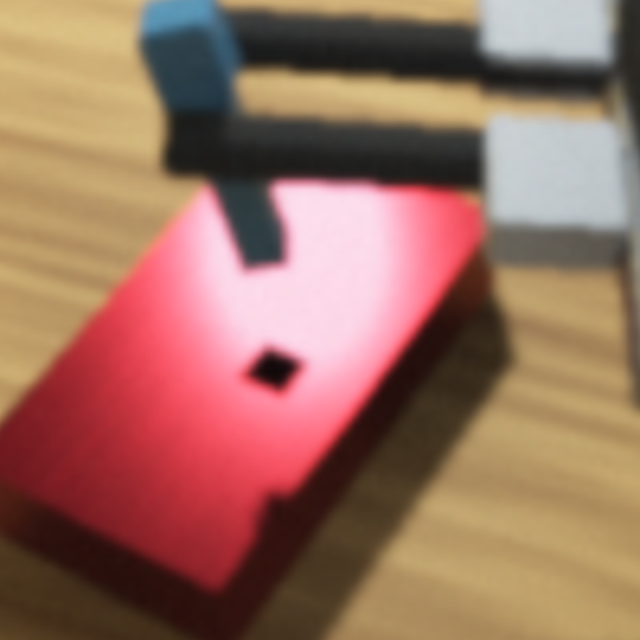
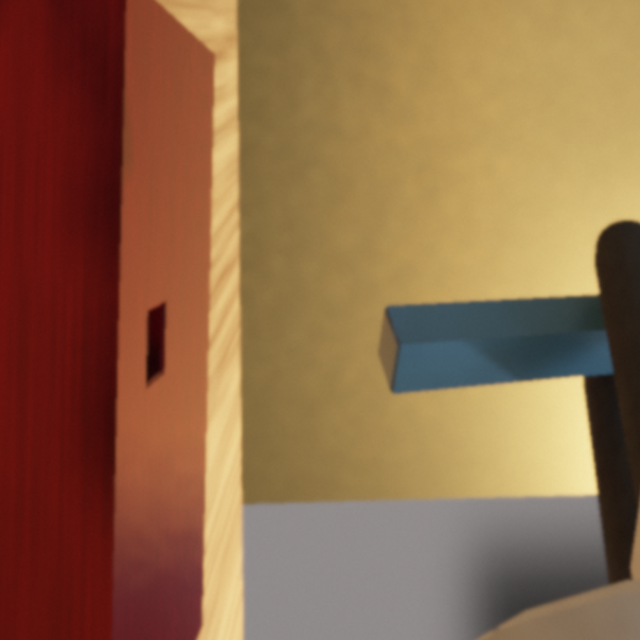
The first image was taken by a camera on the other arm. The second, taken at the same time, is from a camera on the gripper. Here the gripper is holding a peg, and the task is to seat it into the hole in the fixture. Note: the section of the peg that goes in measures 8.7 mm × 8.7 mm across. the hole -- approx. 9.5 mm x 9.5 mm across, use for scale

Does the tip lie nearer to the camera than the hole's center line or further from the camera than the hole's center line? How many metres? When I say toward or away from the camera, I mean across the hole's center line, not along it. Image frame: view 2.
0.0005 m nearer

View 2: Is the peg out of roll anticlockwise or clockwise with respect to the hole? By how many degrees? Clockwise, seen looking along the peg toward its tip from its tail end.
30° anticlockwise

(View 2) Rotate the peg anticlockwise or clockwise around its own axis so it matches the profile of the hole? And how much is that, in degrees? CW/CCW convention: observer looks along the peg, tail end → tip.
30° clockwise

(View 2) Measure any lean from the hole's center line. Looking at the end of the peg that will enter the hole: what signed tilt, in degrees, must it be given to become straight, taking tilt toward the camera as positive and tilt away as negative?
-13°

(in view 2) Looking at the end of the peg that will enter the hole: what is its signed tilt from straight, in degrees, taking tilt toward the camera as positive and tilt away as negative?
13°
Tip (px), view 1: (268, 256)
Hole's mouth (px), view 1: (274, 369)
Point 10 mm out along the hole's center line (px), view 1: (270, 335)
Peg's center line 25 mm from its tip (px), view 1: (226, 148)
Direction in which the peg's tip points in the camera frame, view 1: [0.25, 0.75, 0.61]
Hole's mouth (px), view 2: (156, 343)
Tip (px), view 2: (387, 349)
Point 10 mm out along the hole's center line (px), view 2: (232, 343)
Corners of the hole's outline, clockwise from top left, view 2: (148, 313), (165, 304), (164, 371), (146, 385)
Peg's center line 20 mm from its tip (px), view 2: (518, 339)
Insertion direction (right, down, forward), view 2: [-0.99, -0.02, -0.13]
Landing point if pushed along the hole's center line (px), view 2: (155, 350)
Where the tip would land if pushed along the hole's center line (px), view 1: (279, 367)

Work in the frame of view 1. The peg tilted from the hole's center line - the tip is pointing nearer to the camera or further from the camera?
Nearer

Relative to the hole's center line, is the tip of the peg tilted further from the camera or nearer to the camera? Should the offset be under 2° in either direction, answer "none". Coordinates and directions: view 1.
Nearer

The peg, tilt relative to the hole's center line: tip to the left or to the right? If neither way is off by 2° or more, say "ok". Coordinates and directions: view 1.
Right
